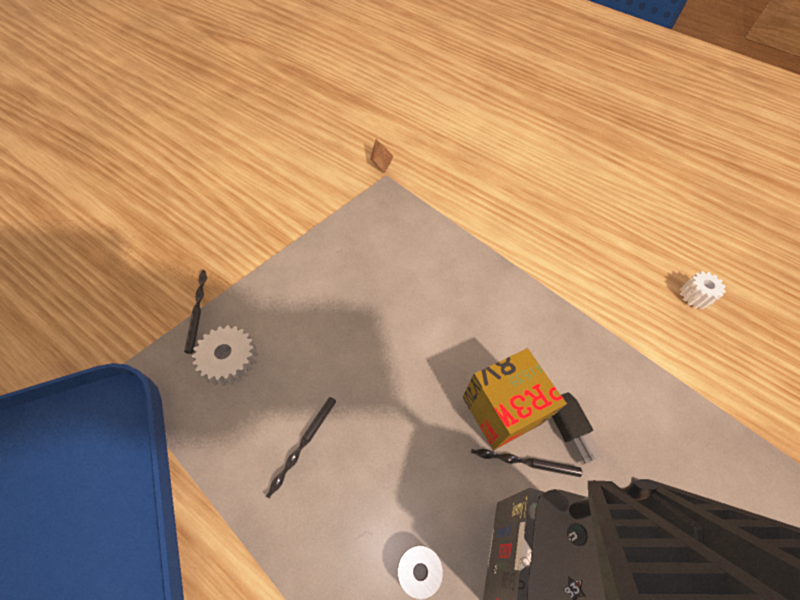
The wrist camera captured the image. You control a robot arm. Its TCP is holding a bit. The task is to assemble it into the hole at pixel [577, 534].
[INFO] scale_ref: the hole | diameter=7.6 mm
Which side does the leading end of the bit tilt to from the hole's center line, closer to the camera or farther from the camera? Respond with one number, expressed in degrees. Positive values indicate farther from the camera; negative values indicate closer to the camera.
1.0
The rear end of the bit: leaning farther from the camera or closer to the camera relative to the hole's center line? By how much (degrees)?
1.0° closer
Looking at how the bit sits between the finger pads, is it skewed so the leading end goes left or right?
Right
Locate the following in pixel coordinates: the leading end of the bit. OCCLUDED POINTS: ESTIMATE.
(576, 511)
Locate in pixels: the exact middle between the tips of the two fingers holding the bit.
(621, 488)
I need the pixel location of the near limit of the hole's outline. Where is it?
(568, 536)
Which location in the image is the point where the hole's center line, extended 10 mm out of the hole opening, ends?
(585, 532)
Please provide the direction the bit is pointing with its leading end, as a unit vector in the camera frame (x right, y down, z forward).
[0.07, 0.53, 0.85]
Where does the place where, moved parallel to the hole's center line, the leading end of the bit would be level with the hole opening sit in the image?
(572, 512)
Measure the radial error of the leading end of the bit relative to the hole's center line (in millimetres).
7.4
